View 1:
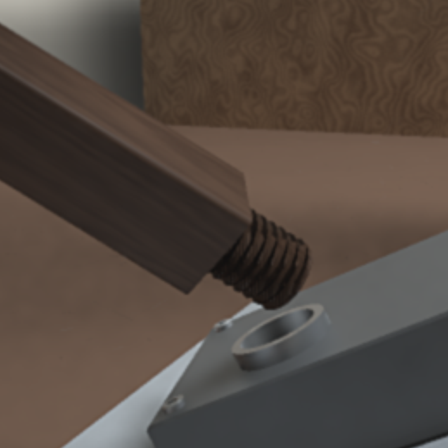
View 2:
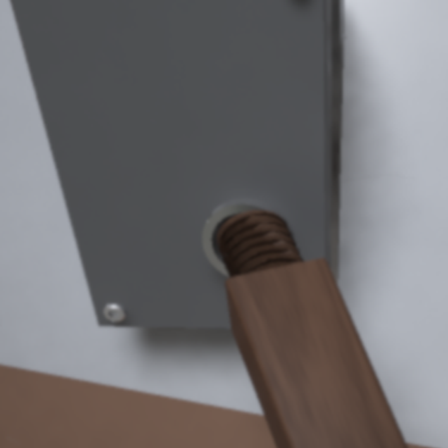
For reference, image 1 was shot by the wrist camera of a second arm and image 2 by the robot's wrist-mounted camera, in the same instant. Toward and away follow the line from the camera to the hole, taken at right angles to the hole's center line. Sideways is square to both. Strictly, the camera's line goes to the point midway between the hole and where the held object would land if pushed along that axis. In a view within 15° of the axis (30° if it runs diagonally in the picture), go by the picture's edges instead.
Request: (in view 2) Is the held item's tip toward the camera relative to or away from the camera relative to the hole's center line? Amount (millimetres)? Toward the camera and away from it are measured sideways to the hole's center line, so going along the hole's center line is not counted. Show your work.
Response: View 2: leading end at (252, 233), hole at (248, 245)
View 1: leading end at (288, 277), hole at (276, 328)
Let g be the gap along the axis, d the offset away from view 2's camera, and s the offset to the right in view 2
s ≈ -0.2 mm
In view 2 it looks -2.9 mm out along the axis: 0.47 g + 0.88 d = -2.9
In view 1 it looks 8.1 mm out along the axis: 0.97 g + 0.15 d - 0.19 s = 8.1
Solving: g = 9.6 mm, d = -8.4 mm
So: Toward, 8.4 mm
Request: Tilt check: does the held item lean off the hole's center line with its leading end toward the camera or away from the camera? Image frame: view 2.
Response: Toward
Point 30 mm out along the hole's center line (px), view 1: (213, 200)
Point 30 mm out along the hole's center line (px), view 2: (221, 310)
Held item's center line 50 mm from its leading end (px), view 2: (331, 428)
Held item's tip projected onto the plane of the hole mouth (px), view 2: (259, 216)
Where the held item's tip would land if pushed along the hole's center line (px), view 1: (308, 319)
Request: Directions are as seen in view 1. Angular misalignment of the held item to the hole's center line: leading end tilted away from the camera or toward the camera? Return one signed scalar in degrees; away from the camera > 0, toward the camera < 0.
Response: 18
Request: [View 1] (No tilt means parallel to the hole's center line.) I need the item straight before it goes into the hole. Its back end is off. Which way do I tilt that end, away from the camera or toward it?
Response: Away from the camera.
